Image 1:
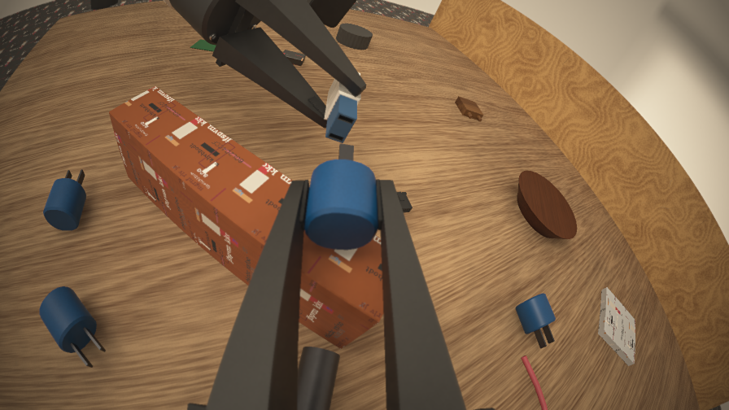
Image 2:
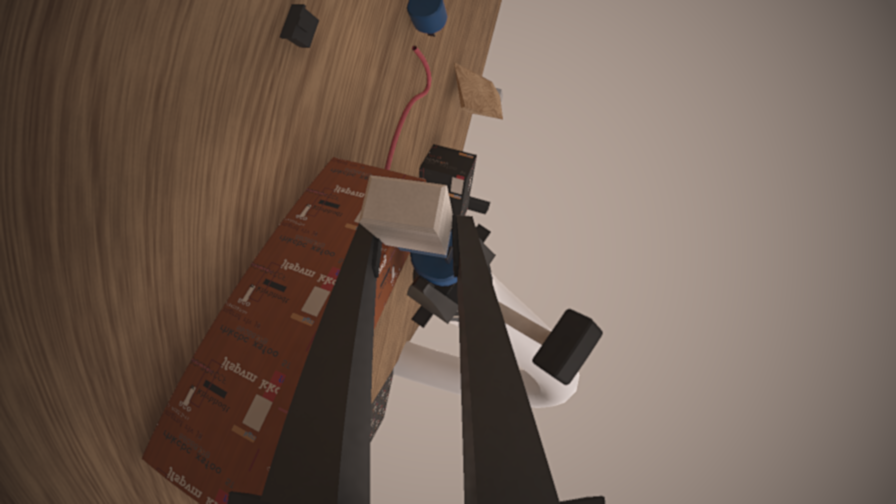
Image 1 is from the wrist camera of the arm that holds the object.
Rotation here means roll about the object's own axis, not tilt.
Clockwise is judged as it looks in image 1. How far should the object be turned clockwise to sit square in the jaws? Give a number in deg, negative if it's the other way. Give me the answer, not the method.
-12

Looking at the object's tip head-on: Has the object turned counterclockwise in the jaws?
yes

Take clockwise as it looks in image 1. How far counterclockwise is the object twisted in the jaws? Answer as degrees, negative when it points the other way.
-12

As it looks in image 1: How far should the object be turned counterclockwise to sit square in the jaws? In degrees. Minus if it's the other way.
12
